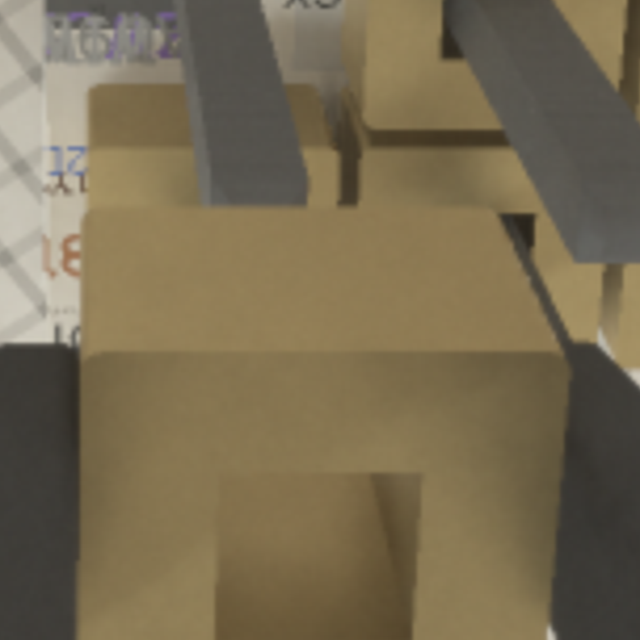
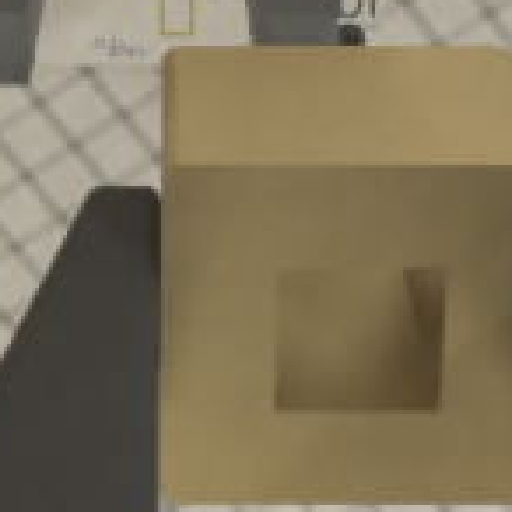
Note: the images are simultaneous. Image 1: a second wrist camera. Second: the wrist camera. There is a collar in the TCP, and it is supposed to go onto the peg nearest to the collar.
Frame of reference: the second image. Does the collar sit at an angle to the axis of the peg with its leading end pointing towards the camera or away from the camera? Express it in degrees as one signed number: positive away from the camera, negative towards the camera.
0
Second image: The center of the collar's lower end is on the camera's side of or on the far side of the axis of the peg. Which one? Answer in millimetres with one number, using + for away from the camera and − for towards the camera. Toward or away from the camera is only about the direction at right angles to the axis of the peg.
0.9
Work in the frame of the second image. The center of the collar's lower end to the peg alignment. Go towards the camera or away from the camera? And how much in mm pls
0.9 mm towards
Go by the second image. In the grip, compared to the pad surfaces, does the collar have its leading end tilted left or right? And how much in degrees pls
0°
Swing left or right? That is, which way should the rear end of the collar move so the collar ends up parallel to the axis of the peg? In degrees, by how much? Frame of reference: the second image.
0°
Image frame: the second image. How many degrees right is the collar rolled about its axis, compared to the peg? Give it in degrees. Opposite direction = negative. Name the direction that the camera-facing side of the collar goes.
0
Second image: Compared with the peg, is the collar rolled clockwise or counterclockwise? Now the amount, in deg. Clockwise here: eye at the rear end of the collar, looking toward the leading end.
0°
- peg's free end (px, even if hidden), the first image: (261, 232)
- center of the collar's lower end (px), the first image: (284, 387)
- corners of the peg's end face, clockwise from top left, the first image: (232, 206), (290, 206), (289, 257), (231, 257)
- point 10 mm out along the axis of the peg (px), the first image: (273, 294)
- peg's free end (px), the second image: (299, 57)
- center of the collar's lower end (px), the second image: (332, 199)
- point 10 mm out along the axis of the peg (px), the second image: (308, 108)
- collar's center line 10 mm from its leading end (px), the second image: (346, 272)
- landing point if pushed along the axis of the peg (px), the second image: (306, 64)
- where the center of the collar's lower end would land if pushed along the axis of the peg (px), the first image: (252, 224)
